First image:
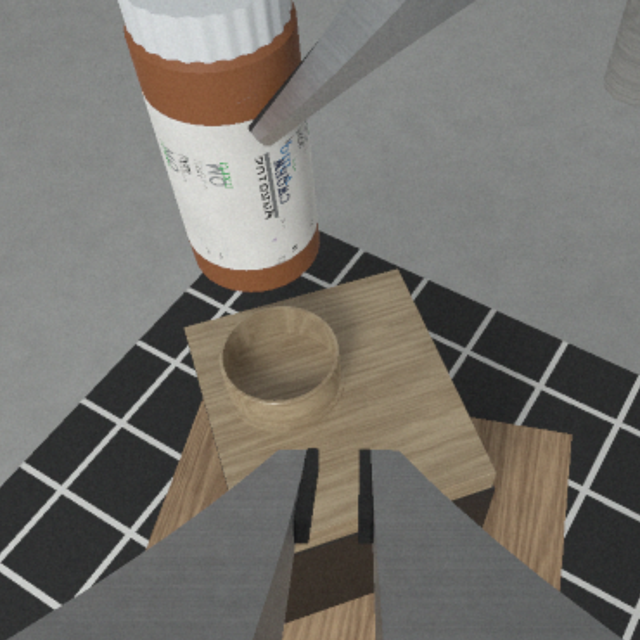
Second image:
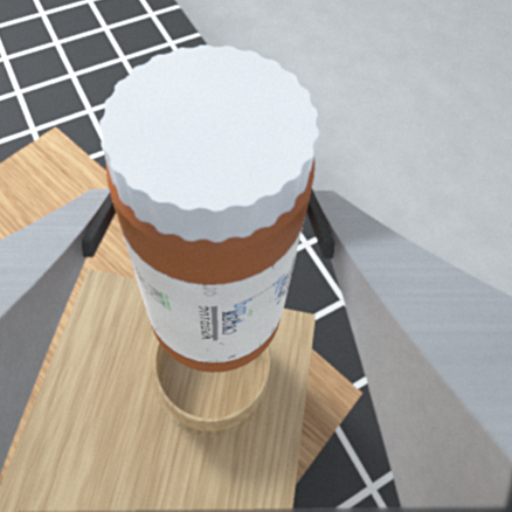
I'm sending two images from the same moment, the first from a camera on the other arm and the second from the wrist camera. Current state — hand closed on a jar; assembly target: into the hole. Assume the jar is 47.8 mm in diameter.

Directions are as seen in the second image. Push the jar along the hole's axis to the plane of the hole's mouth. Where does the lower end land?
(217,360)
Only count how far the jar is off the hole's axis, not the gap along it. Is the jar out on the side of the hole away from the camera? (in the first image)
Yes
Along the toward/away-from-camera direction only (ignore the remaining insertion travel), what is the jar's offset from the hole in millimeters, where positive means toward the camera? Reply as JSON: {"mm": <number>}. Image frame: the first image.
{"mm": -2.8}
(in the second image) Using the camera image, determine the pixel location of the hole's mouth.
(211,358)
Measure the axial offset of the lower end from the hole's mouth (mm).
66.1
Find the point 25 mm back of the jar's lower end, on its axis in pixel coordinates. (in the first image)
(247,197)
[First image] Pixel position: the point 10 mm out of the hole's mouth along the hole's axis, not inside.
(276,339)
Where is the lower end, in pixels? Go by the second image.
(215,306)
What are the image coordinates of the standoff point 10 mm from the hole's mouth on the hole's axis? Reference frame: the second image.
(211,351)
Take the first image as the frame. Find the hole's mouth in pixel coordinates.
(279,352)
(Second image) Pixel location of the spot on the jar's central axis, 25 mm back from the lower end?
(214,277)
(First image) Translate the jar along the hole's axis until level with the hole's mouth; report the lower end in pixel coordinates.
(278,347)
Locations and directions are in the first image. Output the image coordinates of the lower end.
(257,246)
